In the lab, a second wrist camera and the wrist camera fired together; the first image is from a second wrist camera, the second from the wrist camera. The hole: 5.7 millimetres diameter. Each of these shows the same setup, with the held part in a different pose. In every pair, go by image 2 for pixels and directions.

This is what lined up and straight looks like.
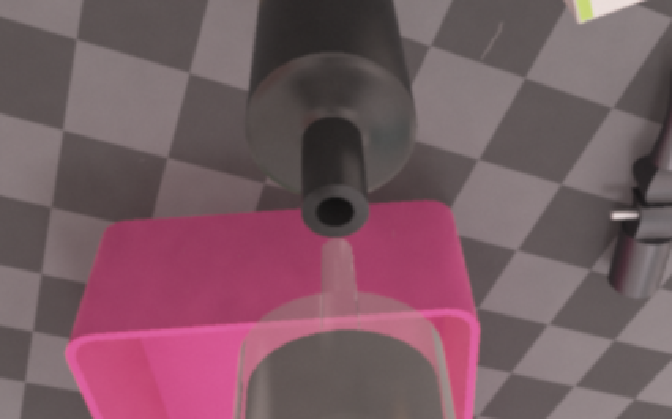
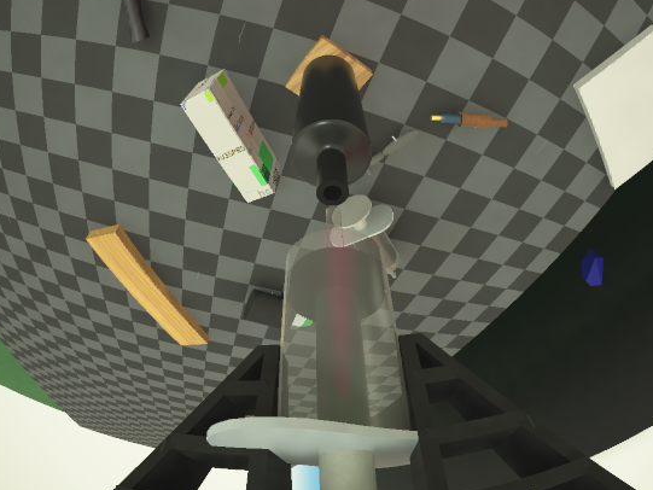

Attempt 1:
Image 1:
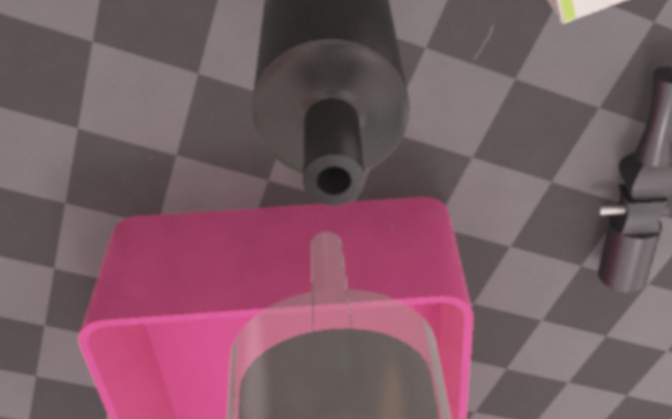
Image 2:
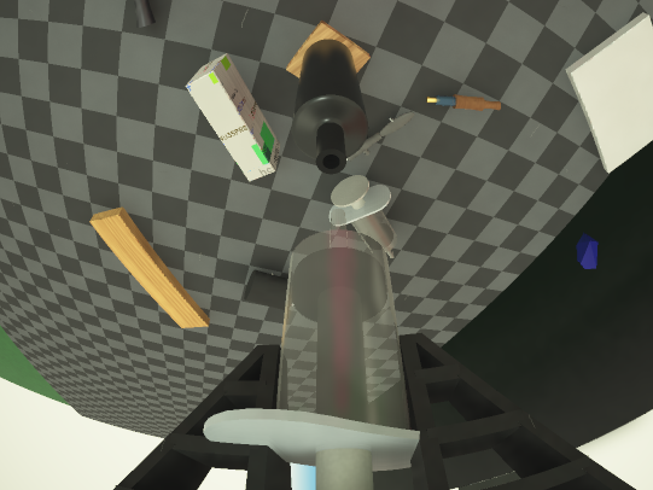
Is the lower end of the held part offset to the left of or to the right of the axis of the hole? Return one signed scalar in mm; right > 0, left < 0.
+1

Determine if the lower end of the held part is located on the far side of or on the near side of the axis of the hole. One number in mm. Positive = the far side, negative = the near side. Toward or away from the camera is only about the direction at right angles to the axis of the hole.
+4
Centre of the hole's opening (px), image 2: (331, 161)
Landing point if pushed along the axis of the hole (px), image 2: (335, 172)

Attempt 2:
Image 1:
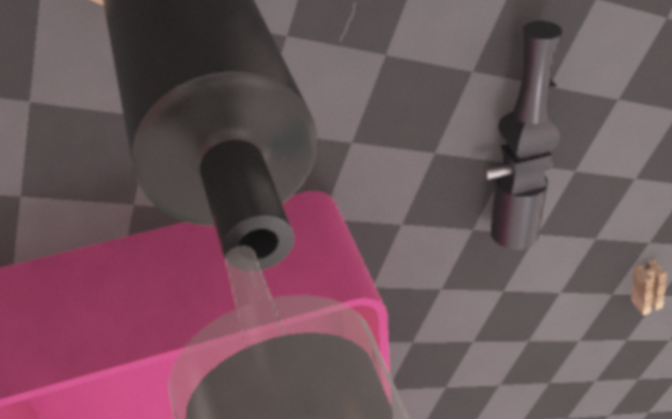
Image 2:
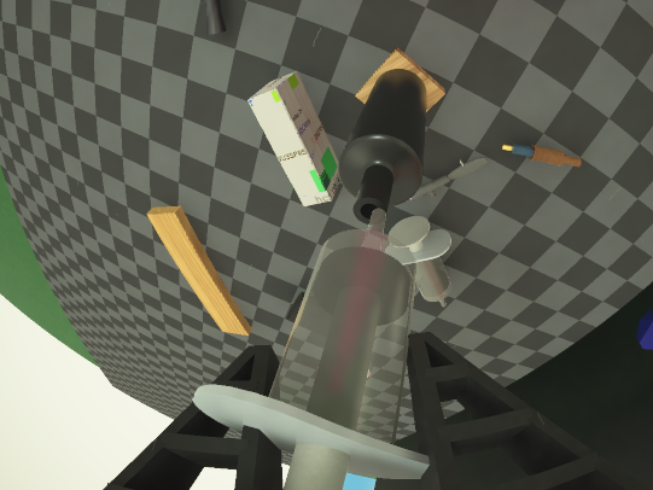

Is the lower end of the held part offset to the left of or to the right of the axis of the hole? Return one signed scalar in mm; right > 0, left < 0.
+3

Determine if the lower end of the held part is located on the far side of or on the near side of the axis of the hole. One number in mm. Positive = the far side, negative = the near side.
-1
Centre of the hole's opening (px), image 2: (369, 211)
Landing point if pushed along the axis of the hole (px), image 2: (379, 211)

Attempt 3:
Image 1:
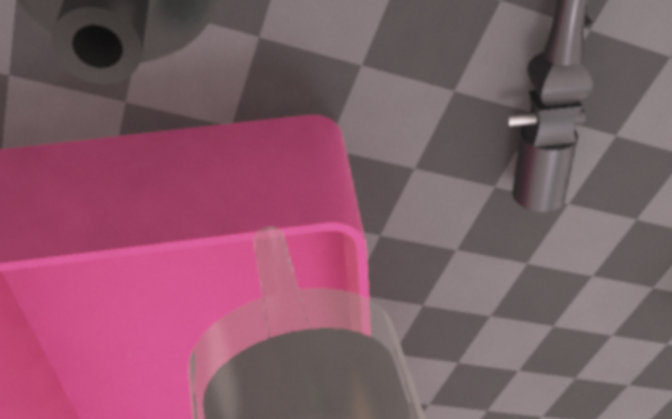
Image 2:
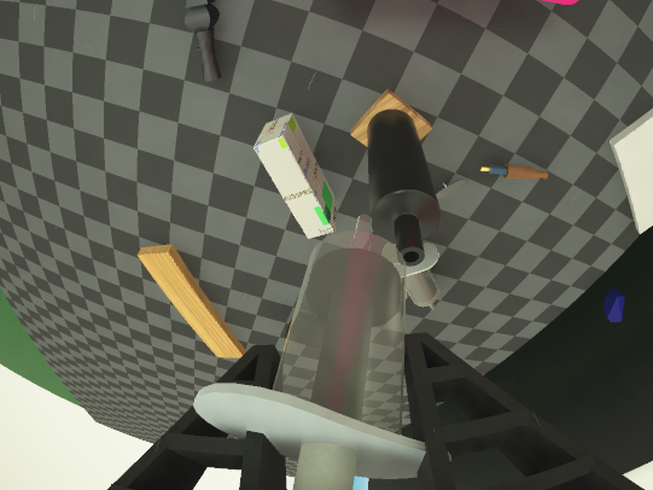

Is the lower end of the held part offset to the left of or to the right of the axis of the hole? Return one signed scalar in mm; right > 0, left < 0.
-14

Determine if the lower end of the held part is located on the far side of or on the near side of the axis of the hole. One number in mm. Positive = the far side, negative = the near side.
-27
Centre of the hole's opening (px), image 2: (411, 256)
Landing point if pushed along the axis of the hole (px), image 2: (364, 201)

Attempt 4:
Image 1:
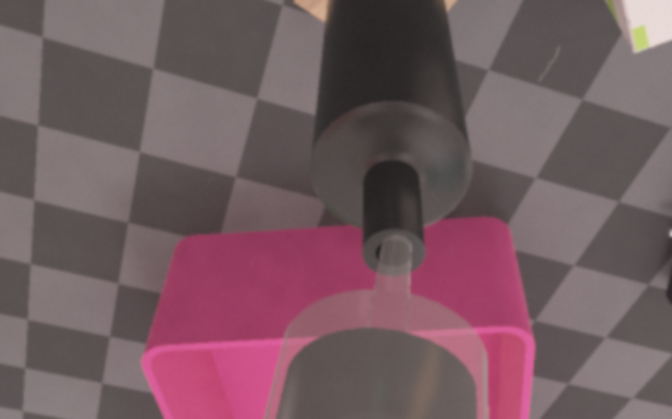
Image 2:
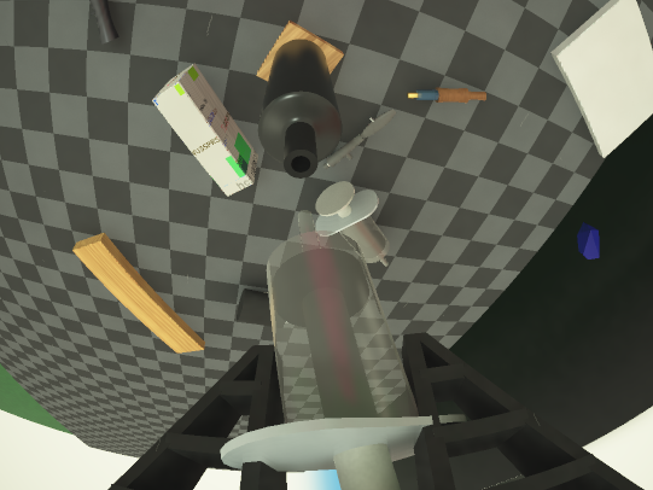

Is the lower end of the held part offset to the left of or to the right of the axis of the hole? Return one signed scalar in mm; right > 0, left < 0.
+1

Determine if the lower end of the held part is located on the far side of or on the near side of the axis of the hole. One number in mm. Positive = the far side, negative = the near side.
+11
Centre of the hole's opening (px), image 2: (300, 164)
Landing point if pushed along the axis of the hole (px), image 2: (303, 193)
